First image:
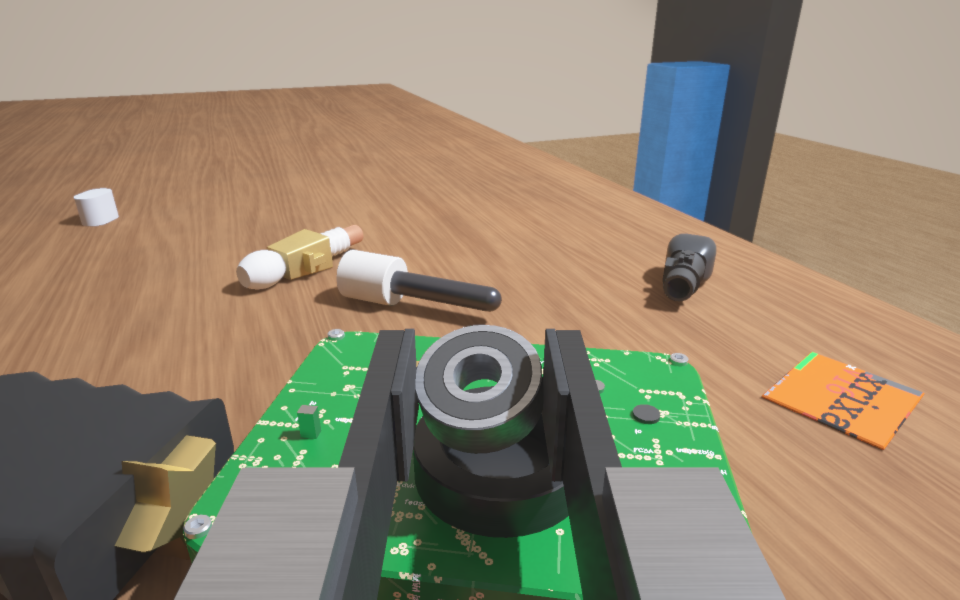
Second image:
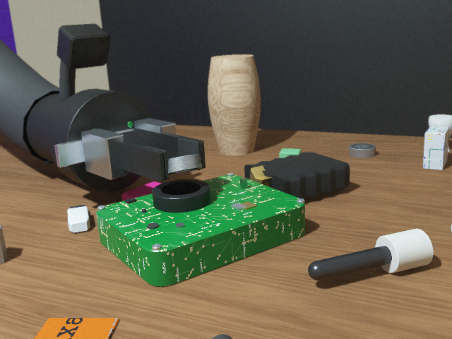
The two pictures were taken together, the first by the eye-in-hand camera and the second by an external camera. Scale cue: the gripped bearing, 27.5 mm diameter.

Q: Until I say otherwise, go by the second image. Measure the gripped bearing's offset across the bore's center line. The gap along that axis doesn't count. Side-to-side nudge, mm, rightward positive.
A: -3 mm
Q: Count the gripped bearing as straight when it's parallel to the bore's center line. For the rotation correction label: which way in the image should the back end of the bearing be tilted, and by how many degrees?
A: Right, 6°
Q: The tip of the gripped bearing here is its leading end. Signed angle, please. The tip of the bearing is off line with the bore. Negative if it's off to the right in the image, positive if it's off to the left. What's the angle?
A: -6°
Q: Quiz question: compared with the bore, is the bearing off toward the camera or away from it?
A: Away from it
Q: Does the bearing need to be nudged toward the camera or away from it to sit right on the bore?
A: Toward it
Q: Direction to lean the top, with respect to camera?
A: Toward the camera.
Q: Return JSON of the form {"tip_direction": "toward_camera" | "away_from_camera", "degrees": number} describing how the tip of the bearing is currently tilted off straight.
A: {"tip_direction": "toward_camera", "degrees": 21}
